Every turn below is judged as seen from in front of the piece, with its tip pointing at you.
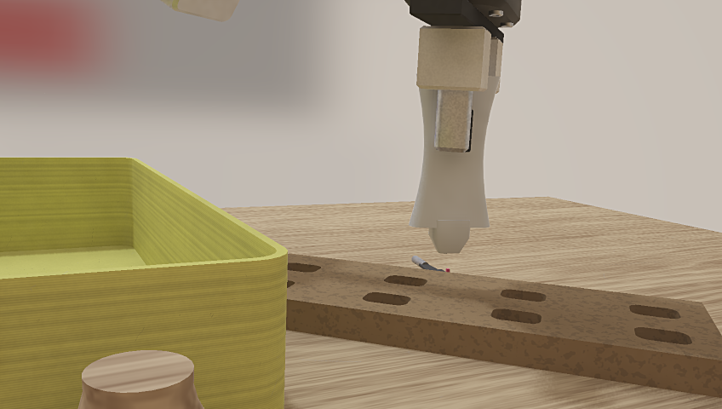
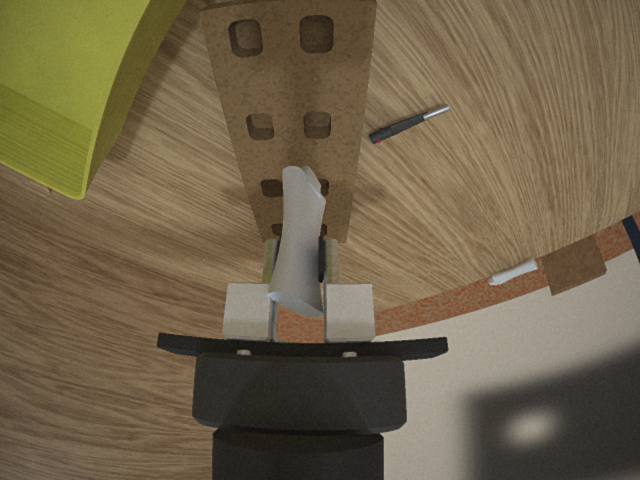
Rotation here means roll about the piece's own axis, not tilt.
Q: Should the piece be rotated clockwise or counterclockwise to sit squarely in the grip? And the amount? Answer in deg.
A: counterclockwise, 27 deg
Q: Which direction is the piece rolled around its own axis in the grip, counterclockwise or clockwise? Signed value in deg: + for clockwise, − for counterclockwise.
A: 27
